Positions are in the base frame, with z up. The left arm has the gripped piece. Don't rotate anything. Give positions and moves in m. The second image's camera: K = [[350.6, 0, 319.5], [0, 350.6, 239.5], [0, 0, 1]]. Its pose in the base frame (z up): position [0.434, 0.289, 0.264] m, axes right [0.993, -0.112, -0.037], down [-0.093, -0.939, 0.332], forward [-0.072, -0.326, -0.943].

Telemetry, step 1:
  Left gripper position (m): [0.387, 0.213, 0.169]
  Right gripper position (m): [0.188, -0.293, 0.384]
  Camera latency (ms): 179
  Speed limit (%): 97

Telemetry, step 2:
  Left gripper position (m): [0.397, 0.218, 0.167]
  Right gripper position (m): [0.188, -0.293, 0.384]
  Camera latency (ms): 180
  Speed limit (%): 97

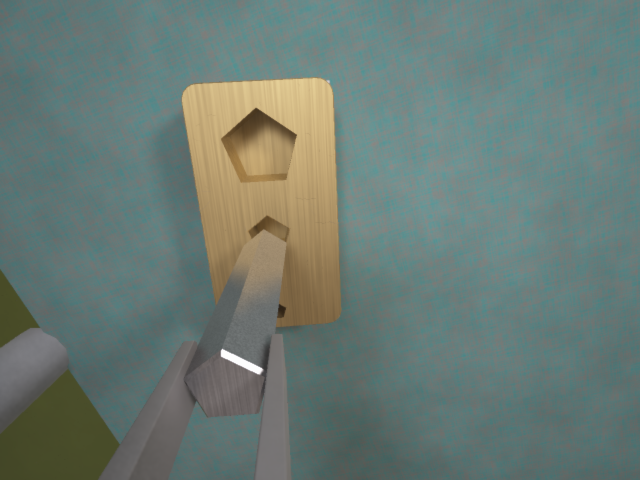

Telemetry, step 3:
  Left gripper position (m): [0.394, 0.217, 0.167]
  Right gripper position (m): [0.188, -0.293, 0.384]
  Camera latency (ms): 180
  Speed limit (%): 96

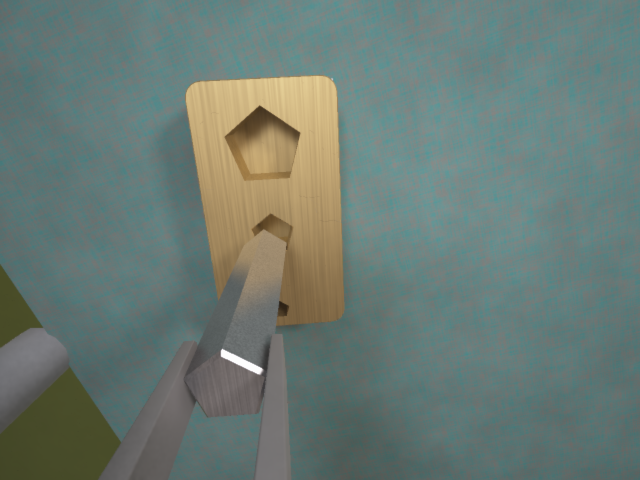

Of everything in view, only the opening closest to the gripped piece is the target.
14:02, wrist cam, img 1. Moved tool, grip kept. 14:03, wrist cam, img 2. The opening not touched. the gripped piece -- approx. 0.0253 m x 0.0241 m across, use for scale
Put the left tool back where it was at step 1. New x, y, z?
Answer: [0.387, 0.213, 0.169]
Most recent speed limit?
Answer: 96%
